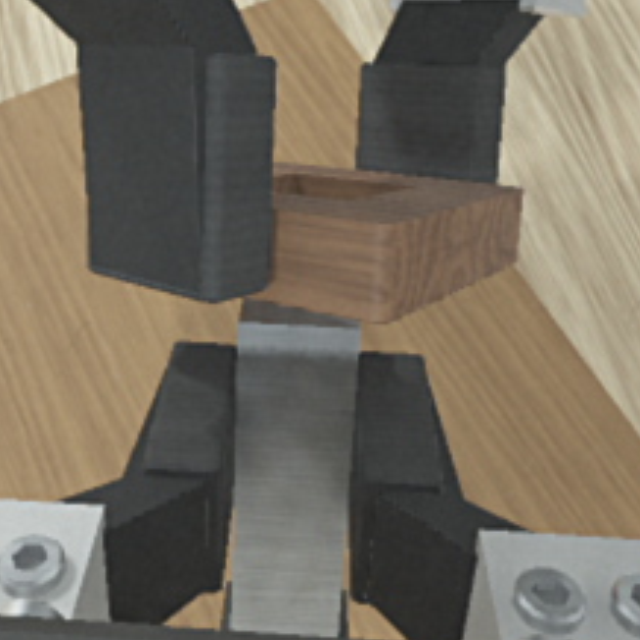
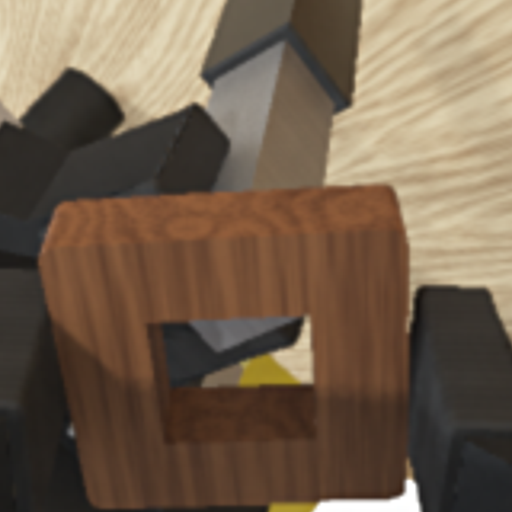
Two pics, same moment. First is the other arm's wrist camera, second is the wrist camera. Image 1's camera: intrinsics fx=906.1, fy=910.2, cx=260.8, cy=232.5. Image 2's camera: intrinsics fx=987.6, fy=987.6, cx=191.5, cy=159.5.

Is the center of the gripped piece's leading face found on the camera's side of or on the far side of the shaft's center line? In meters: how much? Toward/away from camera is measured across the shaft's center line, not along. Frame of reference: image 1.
Far side, 0.0008 m

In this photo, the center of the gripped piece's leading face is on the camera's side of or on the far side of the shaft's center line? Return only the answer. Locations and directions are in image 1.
Far side

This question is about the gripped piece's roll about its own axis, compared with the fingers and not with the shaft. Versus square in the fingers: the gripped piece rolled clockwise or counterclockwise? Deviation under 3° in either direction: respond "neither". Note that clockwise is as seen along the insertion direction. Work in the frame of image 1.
Counterclockwise

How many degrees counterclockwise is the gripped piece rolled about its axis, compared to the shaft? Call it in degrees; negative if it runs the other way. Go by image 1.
-31.3

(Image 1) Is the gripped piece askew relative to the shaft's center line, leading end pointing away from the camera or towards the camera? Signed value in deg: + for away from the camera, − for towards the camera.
-9.2
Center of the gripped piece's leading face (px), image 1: (315, 264)
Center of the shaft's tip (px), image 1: (300, 300)
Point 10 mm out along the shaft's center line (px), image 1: (303, 223)
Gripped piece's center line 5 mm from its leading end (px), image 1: (317, 223)
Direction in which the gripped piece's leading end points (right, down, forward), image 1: [-0.03, 0.98, 0.18]
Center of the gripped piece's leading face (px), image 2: (235, 328)
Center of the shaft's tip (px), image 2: (228, 296)
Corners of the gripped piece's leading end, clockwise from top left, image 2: (52, 200), (397, 180), (398, 442), (101, 451)
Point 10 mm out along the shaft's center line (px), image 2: (214, 354)
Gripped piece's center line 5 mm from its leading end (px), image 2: (234, 356)
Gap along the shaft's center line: 0.0046 m
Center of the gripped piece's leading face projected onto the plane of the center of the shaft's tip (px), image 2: (241, 302)
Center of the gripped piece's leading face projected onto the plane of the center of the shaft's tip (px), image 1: (313, 298)
